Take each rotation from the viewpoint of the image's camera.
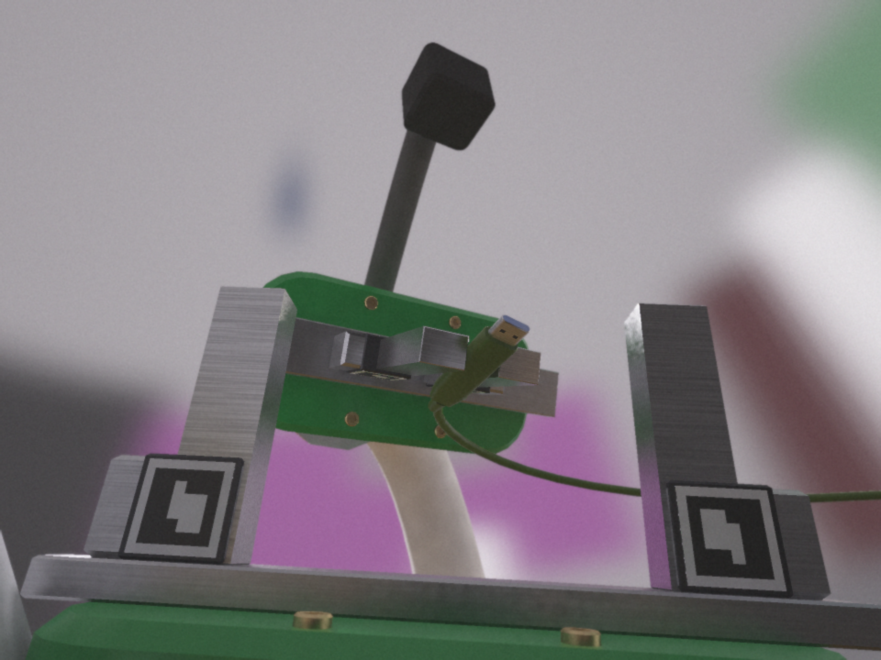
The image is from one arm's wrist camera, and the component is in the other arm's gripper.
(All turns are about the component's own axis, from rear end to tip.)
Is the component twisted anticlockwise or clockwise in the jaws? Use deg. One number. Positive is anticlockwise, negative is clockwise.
-15

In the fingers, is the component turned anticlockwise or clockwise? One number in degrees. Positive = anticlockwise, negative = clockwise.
-15
